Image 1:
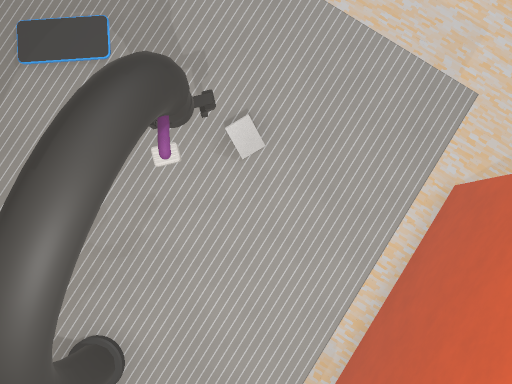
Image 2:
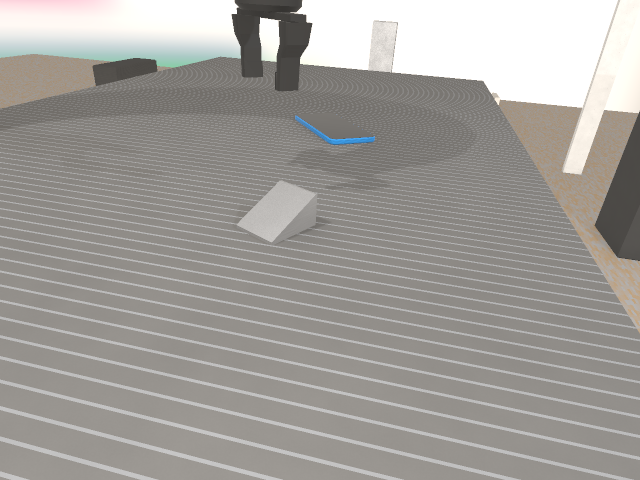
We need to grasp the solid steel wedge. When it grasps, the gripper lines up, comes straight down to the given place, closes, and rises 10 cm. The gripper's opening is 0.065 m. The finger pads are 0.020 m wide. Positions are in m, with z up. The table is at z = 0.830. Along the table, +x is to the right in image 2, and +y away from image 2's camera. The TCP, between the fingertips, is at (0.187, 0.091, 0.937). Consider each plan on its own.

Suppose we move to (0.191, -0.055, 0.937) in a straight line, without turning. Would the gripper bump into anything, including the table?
No

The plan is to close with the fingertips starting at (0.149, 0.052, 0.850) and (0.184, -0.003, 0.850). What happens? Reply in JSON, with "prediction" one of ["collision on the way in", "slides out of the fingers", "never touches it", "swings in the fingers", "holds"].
{"prediction": "never touches it"}

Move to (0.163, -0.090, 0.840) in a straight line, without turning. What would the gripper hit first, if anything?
Nothing

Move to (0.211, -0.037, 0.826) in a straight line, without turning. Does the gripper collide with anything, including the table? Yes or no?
Yes

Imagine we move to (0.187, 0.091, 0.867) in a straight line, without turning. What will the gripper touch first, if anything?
Nothing
